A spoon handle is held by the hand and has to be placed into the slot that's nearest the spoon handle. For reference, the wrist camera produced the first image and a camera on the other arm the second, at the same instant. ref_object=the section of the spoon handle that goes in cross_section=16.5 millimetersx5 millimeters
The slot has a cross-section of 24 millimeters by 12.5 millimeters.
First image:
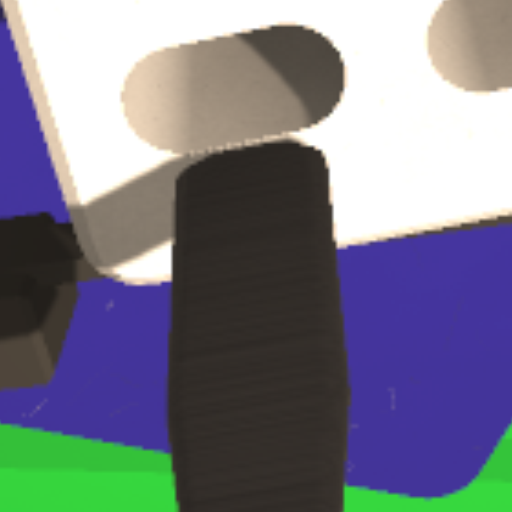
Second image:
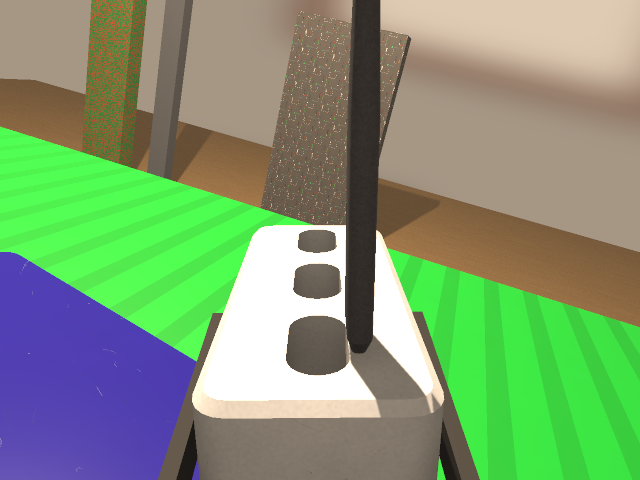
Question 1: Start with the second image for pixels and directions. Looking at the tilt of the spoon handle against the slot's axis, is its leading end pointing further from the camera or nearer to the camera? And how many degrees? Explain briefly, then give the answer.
If it were straight, the spoon handle would be seen about 60° from end-on
It's seen about 60° from end-on
Its back end leans 60 - 60 = 0°
Answer: 0°
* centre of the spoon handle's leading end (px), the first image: [251, 158]
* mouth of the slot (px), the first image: [233, 89]
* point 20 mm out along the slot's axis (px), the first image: [234, 181]
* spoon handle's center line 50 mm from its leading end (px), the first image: [258, 433]
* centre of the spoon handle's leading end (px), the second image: [357, 341]
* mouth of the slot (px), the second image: [317, 342]
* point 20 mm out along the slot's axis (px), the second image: [317, 251]
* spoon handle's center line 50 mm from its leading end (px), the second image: [363, 88]
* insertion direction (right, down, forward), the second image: [0.00, 0.95, 0.33]
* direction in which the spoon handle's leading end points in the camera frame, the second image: [0.00, 0.95, 0.33]
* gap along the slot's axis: 0.2 mm
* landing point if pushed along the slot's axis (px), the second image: [357, 341]
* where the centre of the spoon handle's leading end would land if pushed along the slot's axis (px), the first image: [251, 157]
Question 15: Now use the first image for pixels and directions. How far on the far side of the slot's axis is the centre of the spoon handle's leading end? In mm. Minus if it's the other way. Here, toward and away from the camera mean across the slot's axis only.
+8.1
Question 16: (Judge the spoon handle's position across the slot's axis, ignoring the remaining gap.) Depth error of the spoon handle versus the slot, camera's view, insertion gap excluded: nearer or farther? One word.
farther
